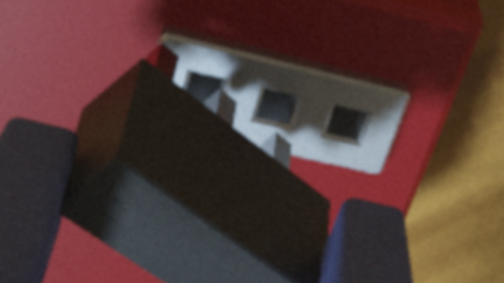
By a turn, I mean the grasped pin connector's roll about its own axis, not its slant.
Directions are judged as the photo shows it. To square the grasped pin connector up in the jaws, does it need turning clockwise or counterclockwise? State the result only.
counterclockwise
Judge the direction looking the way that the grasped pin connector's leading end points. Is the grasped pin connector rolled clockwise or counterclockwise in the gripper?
clockwise
